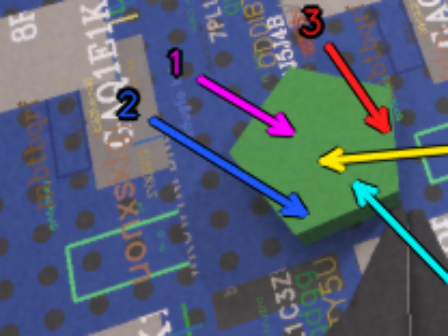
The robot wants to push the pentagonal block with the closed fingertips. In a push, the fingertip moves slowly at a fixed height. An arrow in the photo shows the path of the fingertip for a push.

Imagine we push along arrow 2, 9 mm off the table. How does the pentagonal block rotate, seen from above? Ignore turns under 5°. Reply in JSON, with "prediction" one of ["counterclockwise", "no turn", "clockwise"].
{"prediction": "counterclockwise"}

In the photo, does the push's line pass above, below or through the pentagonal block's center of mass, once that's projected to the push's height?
Below it

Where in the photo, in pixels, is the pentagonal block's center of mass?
[324, 153]

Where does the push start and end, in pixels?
From [152, 120] to [303, 212]
